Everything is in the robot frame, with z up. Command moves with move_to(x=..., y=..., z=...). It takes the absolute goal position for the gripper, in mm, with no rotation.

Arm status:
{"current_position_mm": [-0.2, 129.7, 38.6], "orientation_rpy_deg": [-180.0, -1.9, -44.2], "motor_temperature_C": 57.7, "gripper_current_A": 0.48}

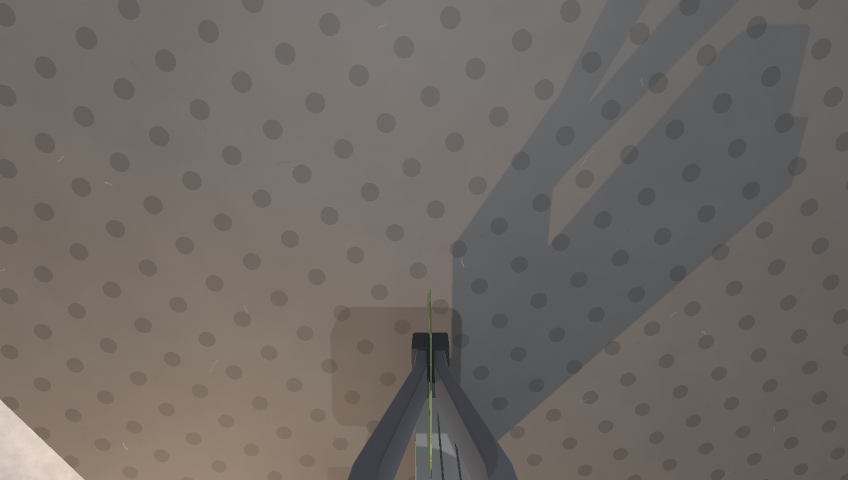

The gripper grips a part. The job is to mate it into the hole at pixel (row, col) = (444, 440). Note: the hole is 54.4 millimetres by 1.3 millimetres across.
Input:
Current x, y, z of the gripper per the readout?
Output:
[-0.2, 129.7, 38.6]
